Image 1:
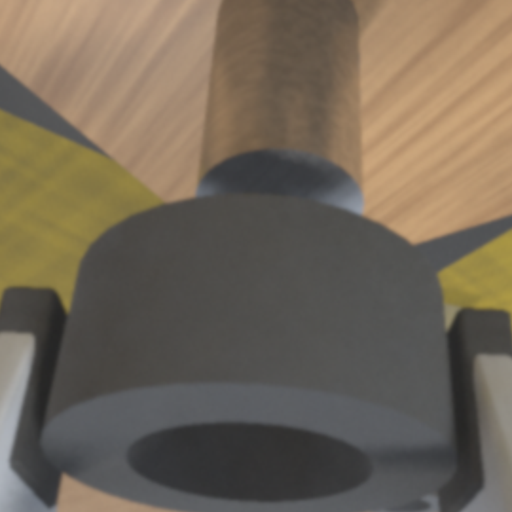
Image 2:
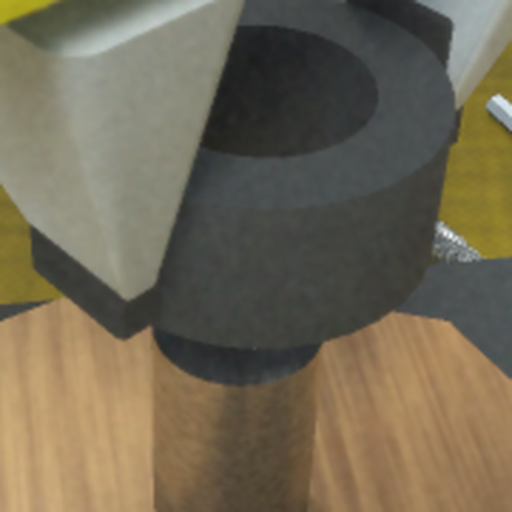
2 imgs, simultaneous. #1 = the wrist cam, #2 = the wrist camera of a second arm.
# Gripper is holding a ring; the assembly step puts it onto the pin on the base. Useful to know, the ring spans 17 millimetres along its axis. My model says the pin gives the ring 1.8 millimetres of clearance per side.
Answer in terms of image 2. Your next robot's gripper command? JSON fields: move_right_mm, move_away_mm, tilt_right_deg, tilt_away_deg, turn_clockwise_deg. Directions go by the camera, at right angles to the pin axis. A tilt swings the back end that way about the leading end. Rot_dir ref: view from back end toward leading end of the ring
{"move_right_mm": -1.1, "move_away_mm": -1.1, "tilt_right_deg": 0, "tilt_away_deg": 0, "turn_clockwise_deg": 0}
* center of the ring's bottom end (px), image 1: [260, 306]
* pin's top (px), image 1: [279, 206]
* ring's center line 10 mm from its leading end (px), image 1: [254, 394]
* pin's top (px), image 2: [238, 323]
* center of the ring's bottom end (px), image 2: [252, 224]
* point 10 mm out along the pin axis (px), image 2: [241, 254]
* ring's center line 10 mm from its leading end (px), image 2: [257, 148]
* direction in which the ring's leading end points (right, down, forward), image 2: [-0.01, 0.77, 0.64]
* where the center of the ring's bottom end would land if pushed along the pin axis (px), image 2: [248, 317]
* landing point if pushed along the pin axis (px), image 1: [266, 205]
